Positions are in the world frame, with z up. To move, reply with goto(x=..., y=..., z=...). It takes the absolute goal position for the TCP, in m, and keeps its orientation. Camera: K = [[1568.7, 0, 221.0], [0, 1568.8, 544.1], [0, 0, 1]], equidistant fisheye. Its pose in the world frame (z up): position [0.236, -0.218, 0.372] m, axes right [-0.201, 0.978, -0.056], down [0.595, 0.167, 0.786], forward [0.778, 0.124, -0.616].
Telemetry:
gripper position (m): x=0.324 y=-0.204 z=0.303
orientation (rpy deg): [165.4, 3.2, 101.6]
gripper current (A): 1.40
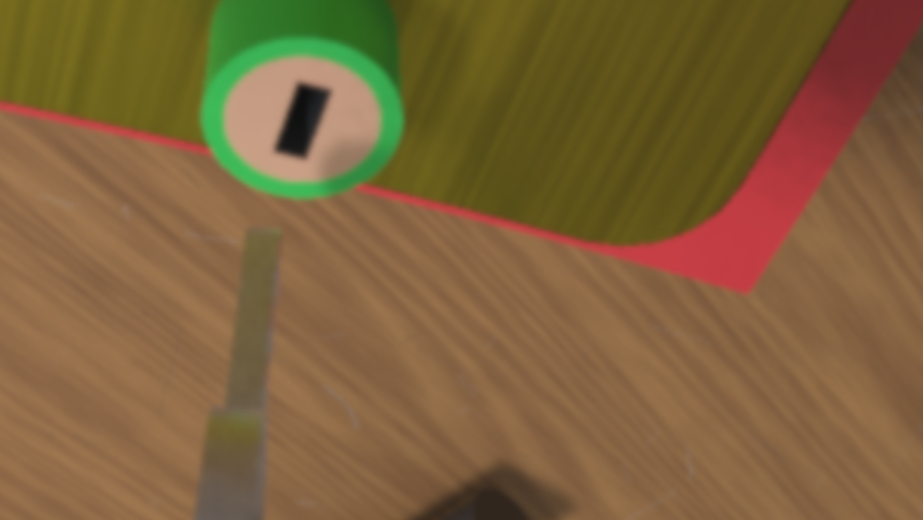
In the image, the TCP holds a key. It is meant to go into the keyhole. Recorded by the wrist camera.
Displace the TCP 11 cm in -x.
goto(x=0.214, y=-0.204, z=0.303)
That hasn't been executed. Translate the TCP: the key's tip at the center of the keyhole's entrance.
goto(x=0.320, y=-0.202, z=0.291)
